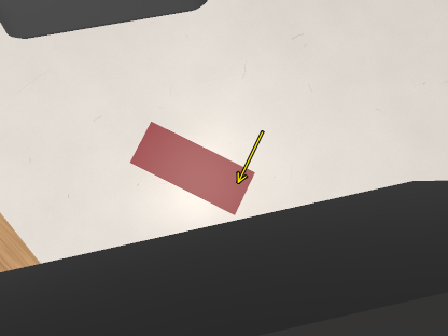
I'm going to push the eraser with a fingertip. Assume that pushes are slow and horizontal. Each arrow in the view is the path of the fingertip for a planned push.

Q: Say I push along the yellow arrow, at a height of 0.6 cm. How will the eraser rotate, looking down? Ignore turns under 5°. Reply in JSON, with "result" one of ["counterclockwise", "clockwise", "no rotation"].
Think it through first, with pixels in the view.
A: The push goes from [262, 131] to [238, 182].
In the view, it goes mostly down.
The center of mass is at [192, 168].
The push's line passes right of the center of mass.
Pushing down, right of the center of mass, turns it clockwise.
Answer: {"result": "clockwise"}
